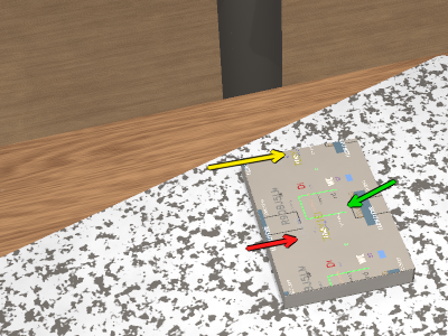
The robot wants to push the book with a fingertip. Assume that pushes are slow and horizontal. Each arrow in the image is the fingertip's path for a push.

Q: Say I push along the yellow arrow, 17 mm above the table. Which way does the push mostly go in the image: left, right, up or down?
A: right

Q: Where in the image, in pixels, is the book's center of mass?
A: (323, 217)

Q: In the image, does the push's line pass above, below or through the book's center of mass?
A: Above it

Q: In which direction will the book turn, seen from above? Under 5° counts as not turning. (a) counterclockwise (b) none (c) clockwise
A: c
